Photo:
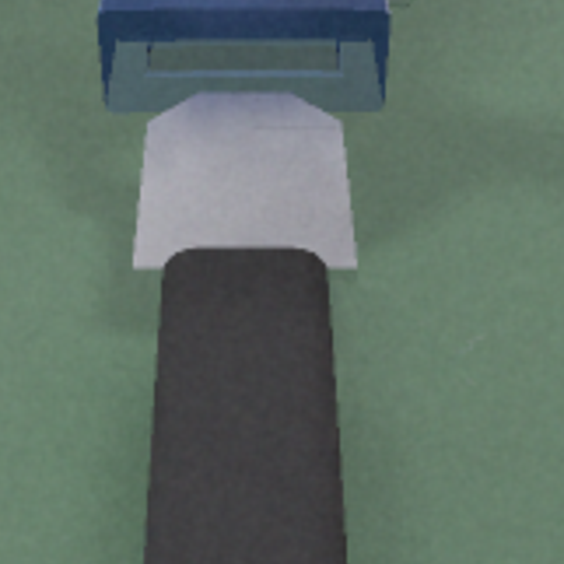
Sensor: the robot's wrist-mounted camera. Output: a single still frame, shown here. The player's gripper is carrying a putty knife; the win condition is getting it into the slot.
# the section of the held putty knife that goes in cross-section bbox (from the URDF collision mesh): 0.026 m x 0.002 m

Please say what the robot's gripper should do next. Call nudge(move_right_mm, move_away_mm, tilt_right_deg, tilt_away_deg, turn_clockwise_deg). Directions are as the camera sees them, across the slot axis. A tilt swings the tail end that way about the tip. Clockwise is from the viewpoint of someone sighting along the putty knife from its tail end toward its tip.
nudge(0.0, 0.0, 0, 0, 0)
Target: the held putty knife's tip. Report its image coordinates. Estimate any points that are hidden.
(244,96)
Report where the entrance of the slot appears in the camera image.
(244,61)
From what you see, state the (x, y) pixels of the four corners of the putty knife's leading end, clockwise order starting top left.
(197,93), (290,93), (290,99), (197,99)
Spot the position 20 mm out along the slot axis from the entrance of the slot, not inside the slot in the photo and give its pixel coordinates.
(244,135)
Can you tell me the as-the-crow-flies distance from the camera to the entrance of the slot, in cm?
18.0 cm
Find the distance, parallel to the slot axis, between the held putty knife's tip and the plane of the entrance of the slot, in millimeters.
10 mm
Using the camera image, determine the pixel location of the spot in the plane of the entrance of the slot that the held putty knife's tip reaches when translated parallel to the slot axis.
(244,61)
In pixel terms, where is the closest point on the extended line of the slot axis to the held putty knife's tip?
(244,96)
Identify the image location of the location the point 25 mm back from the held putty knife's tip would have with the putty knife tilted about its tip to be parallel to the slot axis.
(244,202)
